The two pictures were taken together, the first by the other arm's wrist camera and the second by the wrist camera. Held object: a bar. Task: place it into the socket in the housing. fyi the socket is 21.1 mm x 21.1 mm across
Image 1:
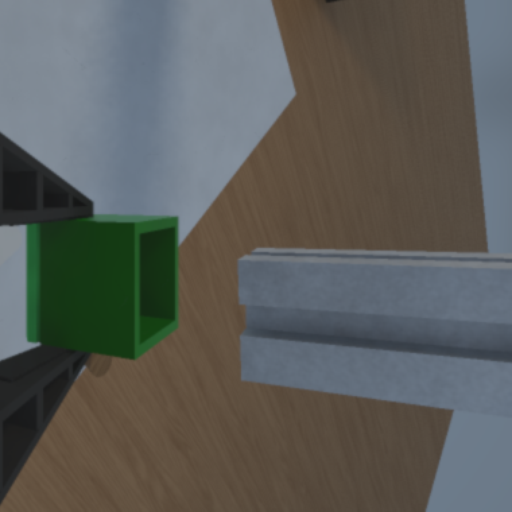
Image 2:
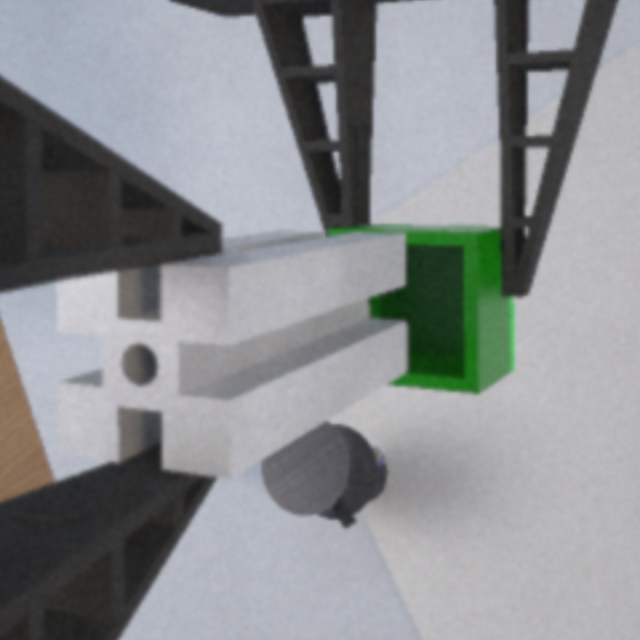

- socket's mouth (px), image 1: (158, 280)
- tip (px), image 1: (250, 307)
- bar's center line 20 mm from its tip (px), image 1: (375, 317)
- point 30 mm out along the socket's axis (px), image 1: (318, 295)
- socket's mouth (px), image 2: (400, 308)
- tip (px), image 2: (340, 299)
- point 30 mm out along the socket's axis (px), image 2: (329, 331)
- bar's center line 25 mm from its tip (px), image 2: (271, 321)
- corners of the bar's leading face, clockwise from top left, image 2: (278, 230), (405, 233), (406, 372), (279, 361)
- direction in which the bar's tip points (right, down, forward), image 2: [0.46, 0.01, 0.89]
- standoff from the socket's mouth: 19 mm
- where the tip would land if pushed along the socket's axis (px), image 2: (383, 288)
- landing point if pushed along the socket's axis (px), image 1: (153, 297)
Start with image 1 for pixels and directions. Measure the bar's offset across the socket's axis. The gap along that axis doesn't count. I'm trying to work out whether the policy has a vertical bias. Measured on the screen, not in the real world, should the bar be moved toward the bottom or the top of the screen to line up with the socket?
Top
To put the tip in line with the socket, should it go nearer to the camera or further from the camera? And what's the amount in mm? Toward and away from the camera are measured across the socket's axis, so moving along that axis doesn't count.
3 mm further
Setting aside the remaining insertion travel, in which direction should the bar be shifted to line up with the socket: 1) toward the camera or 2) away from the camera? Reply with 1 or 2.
2
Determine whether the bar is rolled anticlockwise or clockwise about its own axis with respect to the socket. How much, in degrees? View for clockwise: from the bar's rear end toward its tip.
0°
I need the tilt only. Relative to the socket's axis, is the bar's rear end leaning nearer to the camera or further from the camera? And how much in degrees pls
0°
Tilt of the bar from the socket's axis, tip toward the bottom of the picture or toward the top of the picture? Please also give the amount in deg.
2° down
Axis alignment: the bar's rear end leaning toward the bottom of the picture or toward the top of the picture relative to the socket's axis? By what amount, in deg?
2° up
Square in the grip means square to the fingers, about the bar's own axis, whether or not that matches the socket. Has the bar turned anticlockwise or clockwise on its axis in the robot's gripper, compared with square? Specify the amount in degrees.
0°
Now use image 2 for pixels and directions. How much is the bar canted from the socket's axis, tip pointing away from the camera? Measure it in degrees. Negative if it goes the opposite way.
1
